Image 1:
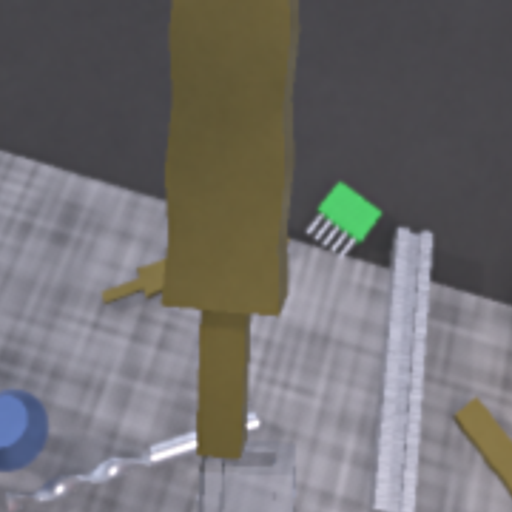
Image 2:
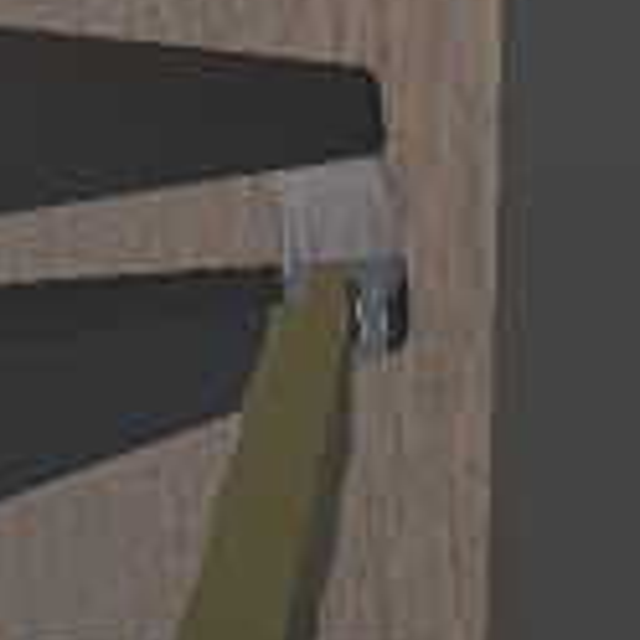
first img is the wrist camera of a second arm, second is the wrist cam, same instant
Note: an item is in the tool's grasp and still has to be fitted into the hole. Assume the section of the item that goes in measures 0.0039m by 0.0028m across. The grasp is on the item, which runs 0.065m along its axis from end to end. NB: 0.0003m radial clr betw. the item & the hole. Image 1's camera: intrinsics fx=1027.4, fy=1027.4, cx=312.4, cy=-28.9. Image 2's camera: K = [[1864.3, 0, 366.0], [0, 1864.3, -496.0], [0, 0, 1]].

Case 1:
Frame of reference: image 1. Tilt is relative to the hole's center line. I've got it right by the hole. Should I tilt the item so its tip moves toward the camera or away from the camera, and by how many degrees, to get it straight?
Tip toward the camera, 7°
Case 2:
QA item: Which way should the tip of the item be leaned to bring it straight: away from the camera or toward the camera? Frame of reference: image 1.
The tip should be leaned 7° toward the camera.
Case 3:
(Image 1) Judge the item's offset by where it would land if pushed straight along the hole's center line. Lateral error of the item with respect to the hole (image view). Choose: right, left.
Left
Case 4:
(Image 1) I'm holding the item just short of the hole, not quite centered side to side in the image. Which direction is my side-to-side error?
Leftward.
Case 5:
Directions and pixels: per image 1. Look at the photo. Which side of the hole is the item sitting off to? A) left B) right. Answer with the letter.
A
